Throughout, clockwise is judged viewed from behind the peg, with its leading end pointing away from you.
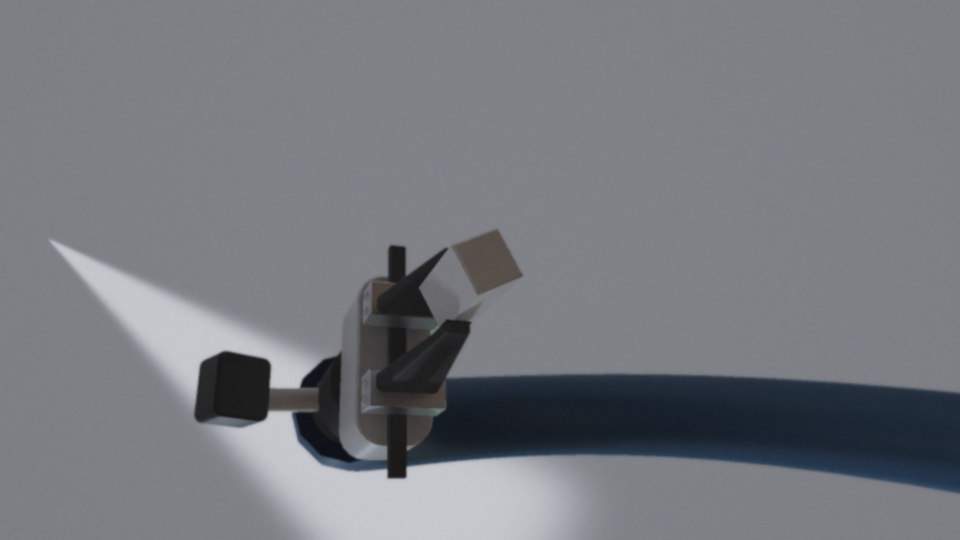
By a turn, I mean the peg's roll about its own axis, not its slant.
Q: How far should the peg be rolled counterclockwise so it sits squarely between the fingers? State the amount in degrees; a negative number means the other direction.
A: +27
